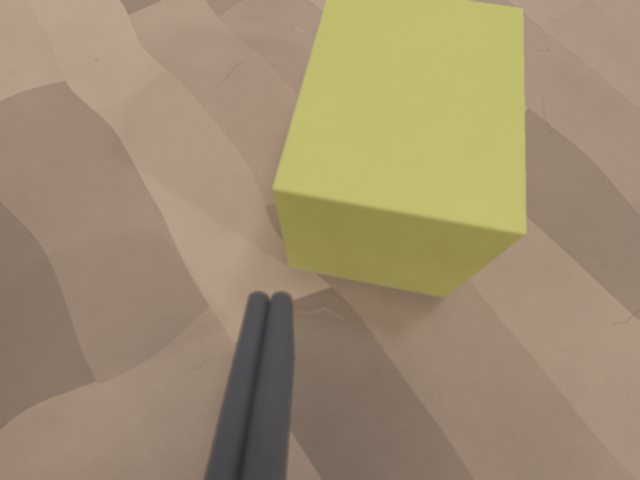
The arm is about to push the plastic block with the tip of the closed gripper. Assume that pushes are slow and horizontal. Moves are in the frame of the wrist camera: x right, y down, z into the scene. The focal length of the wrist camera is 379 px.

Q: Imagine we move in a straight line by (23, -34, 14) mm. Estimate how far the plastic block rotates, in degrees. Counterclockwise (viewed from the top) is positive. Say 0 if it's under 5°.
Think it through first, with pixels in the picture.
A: The push goes from (272, 330) to (367, 188).
In the picture, it goes mostly up.
The center of mass is at (393, 152).
The push's line passes through the center of mass.
Pushing up, through the center of mass, slides it with almost no turn.
Answer: 0

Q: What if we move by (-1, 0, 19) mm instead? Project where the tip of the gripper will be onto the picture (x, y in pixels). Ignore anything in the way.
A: (277, 313)

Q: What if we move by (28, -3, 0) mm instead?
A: (396, 315)

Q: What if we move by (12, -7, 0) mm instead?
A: (327, 297)
